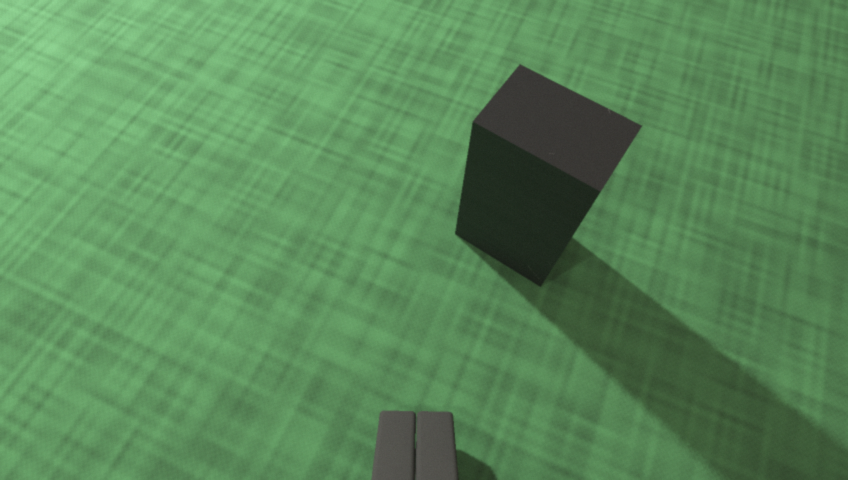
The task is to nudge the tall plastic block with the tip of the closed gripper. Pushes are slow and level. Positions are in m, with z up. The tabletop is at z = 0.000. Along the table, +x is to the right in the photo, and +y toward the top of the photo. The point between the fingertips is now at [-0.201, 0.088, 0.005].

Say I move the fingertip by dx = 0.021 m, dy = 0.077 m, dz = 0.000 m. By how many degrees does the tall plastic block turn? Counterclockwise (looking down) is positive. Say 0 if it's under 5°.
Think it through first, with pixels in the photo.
The push goes from [416, 424] to [474, 204].
In the photo, it goes mostly up.
The center of mass is at [531, 189]. Projected to the push's height, it's at [515, 229].
The push's line passes left of the center of mass.
Pushing up, left of the center of mass, turns it clockwise.
Answer: -44

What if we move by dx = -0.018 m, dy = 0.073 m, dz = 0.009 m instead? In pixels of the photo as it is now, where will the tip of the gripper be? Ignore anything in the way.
[366, 199]
